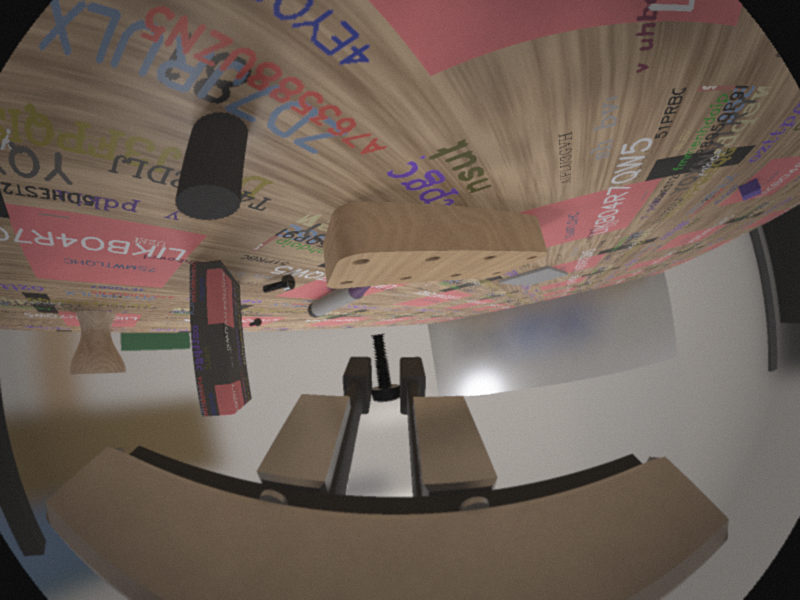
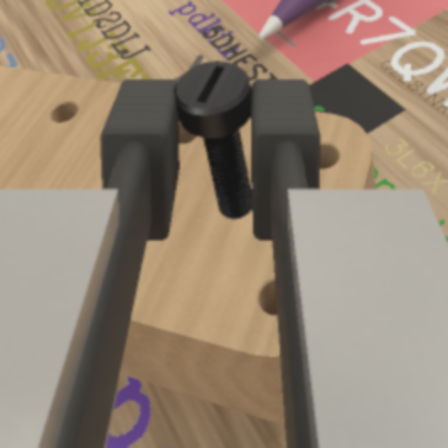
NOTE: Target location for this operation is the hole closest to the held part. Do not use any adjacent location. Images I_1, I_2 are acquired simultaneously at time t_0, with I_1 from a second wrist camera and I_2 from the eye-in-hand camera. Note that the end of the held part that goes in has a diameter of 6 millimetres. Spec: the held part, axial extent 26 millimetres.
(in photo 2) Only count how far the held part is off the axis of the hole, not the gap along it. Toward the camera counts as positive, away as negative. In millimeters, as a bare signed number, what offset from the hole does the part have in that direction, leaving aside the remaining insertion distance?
3

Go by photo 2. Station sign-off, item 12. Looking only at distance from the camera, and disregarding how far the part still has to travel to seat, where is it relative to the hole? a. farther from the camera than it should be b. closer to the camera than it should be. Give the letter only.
b

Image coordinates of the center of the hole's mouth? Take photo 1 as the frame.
(361, 262)

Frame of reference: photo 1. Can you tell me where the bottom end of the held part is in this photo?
(377, 334)

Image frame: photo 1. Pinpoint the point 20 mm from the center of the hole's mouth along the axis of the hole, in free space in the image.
(367, 307)

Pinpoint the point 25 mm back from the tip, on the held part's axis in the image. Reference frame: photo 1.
(386, 395)

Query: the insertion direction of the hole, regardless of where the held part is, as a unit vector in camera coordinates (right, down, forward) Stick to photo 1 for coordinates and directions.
[-0.15, -0.98, 0.14]

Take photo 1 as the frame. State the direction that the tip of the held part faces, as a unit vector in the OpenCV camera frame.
[-0.14, -0.98, 0.13]

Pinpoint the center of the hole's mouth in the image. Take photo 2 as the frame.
(277, 296)

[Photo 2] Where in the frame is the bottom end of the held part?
(236, 205)

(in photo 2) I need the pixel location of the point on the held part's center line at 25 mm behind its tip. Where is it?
(212, 91)

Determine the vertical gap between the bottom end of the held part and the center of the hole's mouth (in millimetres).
32 mm

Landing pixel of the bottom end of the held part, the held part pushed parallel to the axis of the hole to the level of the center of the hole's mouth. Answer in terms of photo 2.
(262, 317)

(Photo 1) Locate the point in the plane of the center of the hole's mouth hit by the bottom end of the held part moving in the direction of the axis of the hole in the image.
(366, 258)
